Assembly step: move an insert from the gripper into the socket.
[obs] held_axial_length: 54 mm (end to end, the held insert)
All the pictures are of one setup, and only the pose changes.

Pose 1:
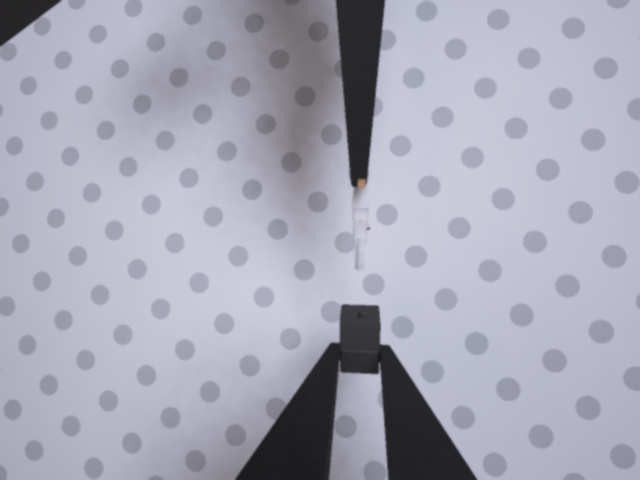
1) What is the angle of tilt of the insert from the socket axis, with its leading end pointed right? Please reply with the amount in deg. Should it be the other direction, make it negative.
-0.3
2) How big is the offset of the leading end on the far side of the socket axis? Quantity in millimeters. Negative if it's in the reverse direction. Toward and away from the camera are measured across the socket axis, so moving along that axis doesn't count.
6
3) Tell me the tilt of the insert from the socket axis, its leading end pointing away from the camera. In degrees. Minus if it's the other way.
-5.7
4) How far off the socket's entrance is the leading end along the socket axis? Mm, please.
18 mm

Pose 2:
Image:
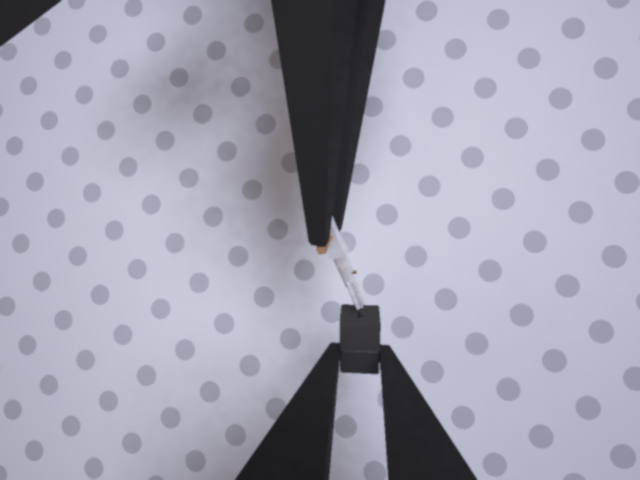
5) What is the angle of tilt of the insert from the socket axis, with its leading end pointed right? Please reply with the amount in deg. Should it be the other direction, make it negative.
17.8
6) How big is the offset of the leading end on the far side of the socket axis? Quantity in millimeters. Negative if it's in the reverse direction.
0
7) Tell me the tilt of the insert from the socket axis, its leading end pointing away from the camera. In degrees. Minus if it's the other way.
9.4
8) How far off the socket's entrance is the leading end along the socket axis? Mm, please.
4 mm

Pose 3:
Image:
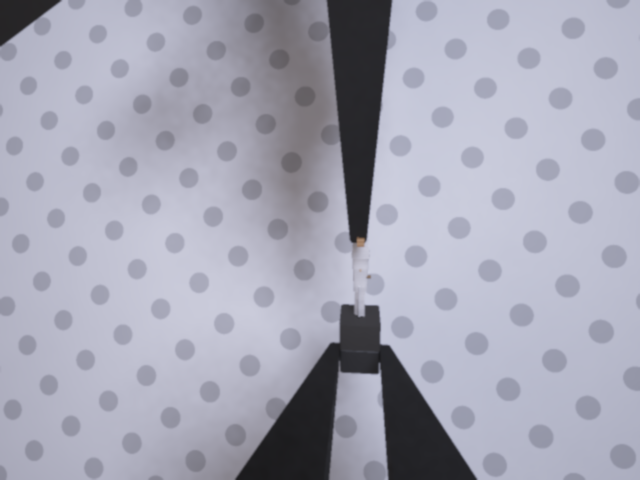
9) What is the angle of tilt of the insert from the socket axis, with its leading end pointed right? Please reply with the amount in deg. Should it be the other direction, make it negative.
0.0
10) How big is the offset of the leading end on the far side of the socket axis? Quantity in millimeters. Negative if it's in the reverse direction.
0
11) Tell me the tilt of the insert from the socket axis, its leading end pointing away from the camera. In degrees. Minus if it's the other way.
0.0
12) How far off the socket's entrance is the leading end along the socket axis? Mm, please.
0 mm

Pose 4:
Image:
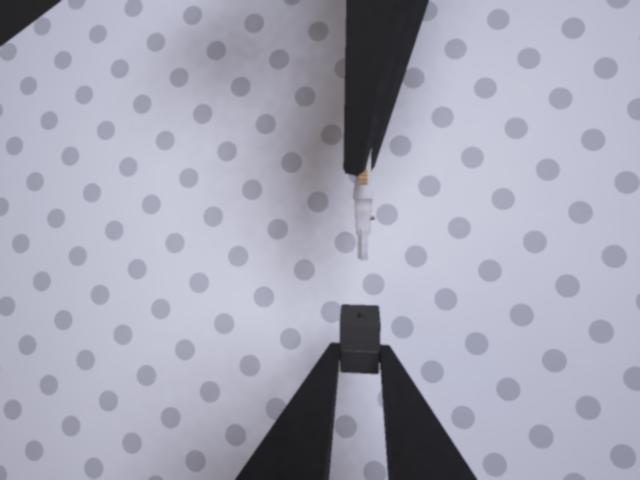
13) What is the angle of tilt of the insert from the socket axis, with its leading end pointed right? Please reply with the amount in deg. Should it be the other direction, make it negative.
0.7
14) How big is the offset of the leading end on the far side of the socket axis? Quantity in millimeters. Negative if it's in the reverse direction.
-1
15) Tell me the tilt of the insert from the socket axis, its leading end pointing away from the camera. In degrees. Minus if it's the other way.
9.5
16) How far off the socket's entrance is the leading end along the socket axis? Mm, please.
26 mm

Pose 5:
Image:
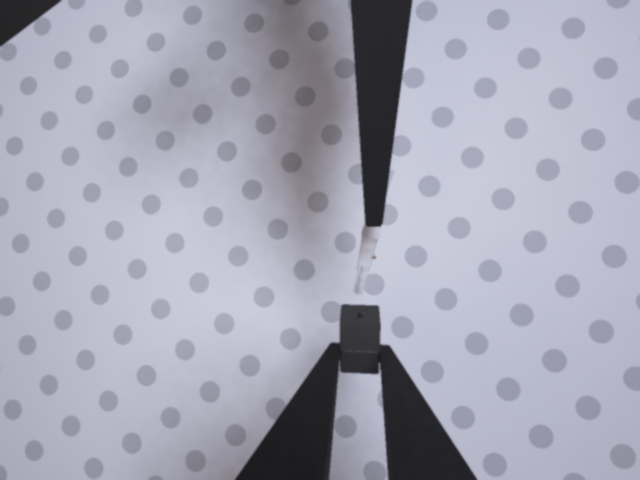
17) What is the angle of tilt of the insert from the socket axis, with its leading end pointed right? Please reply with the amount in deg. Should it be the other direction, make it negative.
-10.1
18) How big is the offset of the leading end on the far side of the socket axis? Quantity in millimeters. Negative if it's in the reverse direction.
5
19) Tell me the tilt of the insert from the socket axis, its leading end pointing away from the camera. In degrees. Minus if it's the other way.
0.6
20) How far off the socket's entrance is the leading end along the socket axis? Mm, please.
7 mm

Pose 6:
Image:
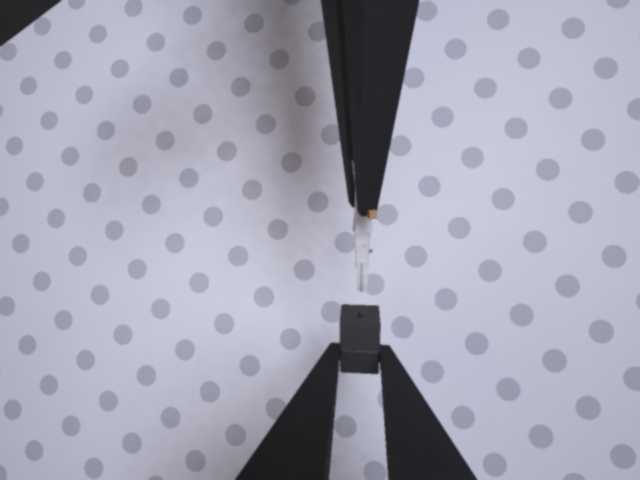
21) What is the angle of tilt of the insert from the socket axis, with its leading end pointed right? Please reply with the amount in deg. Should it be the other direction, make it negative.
0.0
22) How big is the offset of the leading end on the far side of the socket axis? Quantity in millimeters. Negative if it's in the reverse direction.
2
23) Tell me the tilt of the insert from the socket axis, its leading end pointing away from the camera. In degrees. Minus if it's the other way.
1.6
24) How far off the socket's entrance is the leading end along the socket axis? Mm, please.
10 mm

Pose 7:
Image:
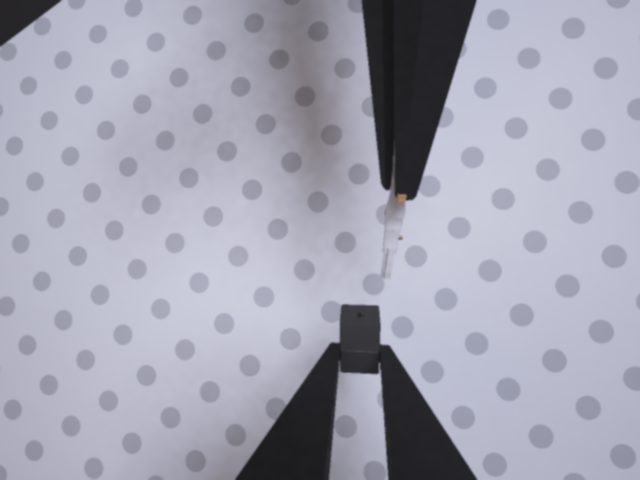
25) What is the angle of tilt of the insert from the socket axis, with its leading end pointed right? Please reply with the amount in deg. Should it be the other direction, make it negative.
-5.0
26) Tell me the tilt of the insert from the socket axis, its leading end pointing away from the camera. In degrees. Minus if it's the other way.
3.3
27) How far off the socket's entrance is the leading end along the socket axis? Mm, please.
17 mm

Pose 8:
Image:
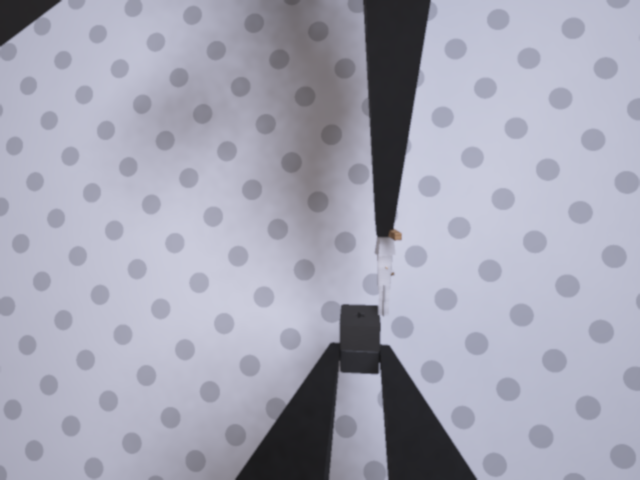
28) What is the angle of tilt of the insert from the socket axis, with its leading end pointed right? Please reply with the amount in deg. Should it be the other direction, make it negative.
0.4
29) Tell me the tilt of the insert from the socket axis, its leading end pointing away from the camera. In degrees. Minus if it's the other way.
-4.8
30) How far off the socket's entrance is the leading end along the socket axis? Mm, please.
0 mm
